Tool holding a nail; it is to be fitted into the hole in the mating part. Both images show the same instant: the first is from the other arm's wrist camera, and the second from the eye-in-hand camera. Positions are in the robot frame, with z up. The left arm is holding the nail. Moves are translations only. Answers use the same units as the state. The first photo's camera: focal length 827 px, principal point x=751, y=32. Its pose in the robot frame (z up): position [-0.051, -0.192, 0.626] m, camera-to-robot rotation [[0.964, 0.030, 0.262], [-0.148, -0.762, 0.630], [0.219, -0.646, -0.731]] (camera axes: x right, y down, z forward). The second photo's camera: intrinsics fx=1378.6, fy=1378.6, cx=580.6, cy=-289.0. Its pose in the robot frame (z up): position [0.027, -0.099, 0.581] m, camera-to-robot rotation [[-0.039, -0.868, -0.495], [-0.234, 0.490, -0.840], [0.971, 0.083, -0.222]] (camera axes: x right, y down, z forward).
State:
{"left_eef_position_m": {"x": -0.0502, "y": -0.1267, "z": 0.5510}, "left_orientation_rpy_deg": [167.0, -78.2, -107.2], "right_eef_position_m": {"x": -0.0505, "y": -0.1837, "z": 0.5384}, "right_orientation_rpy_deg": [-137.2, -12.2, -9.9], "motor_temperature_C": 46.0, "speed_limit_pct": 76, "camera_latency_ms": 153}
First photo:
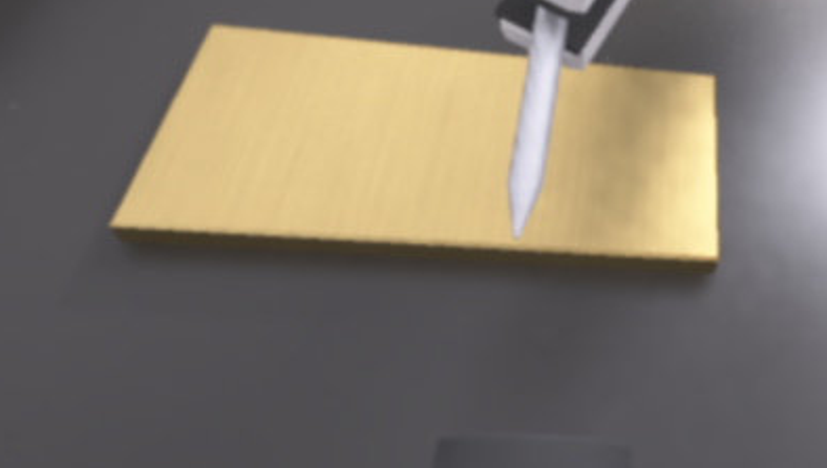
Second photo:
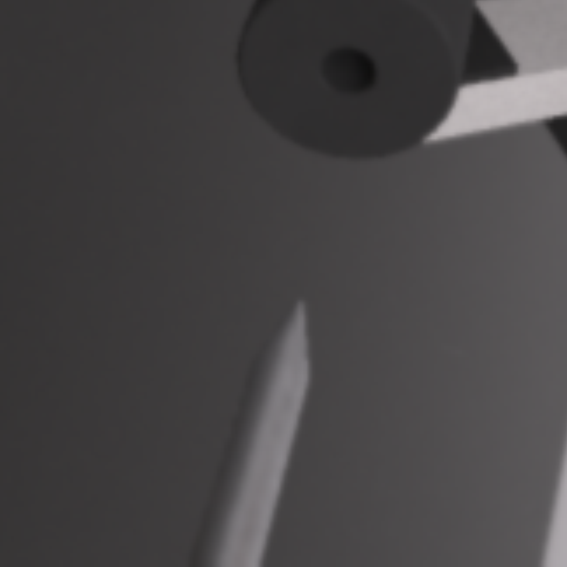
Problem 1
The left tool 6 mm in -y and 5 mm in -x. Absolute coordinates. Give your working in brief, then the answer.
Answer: Now at {"x": -0.0502, "y": -0.1267, "z": 0.5510}
Move by {"x": -0.0050, "y": -0.0060, "z": 0.0000}
x: -0.0502 - 0.0050 = -0.0552
y: -0.1267 - 0.0060 = -0.1327
z: 0.5510 + 0.0000 = 0.5510
Answer: {"x": -0.0552, "y": -0.1327, "z": 0.5510}

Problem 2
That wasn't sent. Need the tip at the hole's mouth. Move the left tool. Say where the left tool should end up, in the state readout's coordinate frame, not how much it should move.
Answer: {"x": -0.0477, "y": -0.1450, "z": 0.5474}

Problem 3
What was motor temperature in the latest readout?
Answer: 46.0 C
